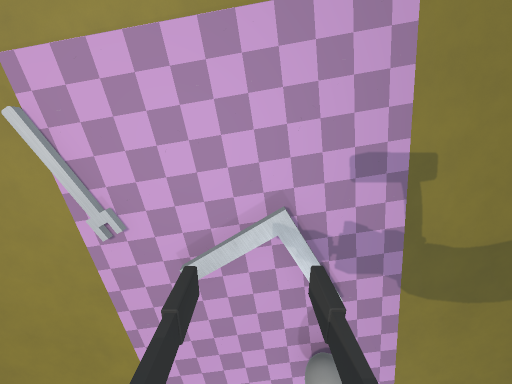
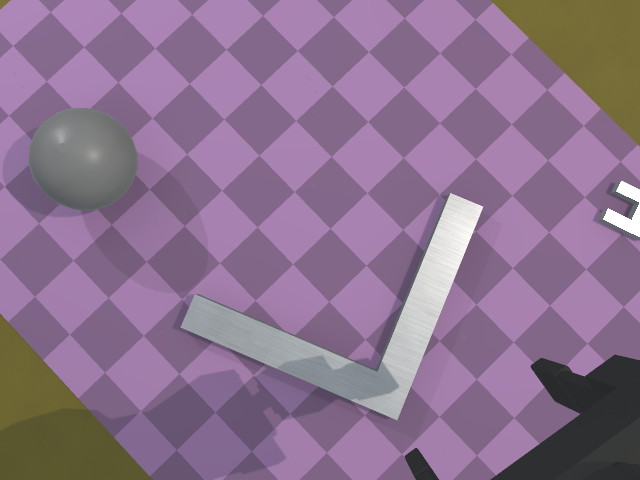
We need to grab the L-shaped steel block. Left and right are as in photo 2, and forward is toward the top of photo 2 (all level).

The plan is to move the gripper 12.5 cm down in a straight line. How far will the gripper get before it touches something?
About 11.3 cm
